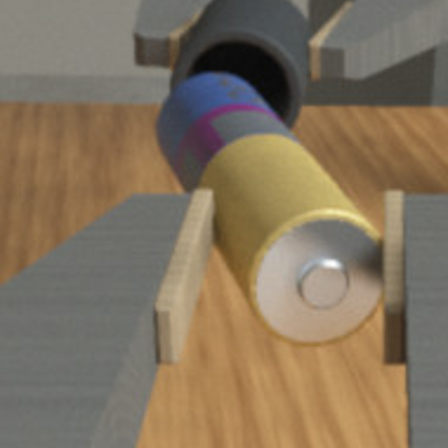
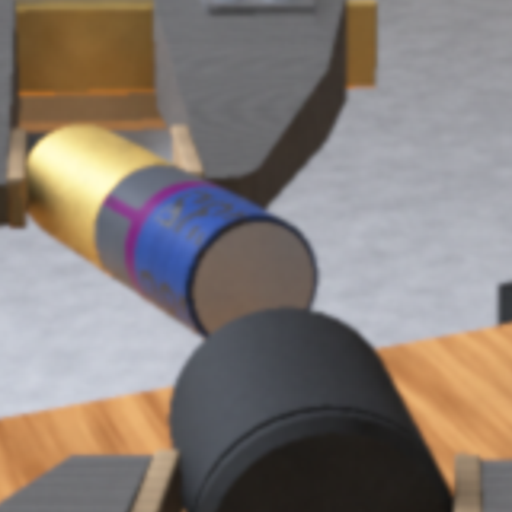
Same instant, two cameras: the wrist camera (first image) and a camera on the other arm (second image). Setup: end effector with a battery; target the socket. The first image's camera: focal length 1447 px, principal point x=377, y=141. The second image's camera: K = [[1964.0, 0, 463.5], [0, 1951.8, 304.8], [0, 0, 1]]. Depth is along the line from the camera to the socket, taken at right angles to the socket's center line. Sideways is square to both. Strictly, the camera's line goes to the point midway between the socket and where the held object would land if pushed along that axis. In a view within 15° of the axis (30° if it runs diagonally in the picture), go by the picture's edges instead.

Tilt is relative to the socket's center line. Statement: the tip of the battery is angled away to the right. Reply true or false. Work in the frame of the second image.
true
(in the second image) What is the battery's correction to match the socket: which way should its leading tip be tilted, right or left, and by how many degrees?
Left, 18 degrees
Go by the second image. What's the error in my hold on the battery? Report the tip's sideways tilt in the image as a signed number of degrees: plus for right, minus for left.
18°
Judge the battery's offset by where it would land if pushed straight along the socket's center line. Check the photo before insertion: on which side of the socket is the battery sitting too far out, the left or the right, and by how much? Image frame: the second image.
The right, 2 mm
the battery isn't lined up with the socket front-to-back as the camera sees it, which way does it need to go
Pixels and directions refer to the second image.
back, away from the camera
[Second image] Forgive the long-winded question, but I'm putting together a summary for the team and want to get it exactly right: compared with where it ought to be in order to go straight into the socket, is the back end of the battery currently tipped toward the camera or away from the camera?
Toward
